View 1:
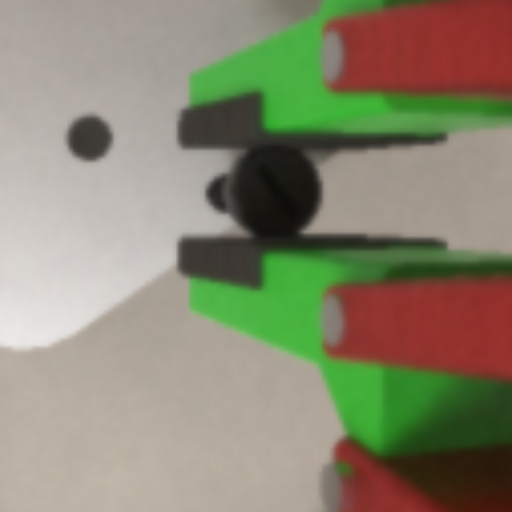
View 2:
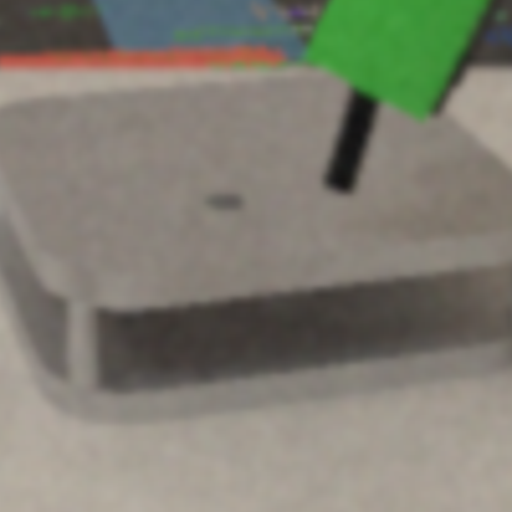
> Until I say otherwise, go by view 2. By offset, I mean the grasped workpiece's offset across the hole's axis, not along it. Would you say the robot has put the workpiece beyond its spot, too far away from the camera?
No
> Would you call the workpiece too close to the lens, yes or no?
Yes
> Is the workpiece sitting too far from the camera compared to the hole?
No
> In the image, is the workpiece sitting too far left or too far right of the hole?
Right
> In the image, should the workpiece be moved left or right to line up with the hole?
Left
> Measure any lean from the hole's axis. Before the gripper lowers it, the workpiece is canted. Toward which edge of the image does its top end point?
Right
